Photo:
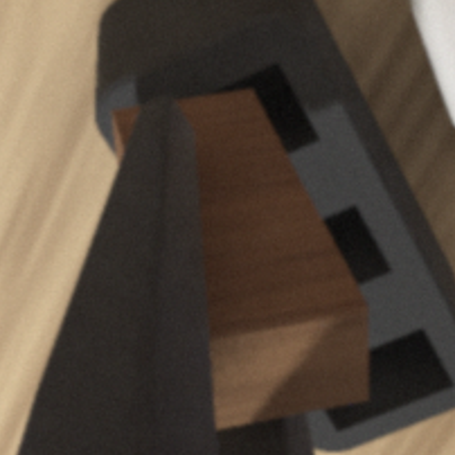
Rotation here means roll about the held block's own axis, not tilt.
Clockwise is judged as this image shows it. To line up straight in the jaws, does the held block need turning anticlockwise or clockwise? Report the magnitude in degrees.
anticlockwise, 24°

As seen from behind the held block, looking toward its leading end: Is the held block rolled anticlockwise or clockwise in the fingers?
clockwise
